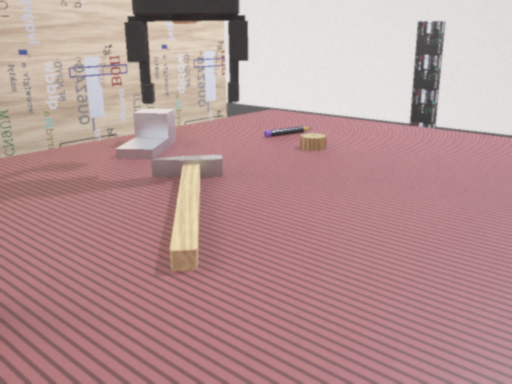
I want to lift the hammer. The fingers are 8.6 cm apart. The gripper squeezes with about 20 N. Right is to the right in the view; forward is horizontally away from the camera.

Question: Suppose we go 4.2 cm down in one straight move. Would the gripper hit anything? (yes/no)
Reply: no
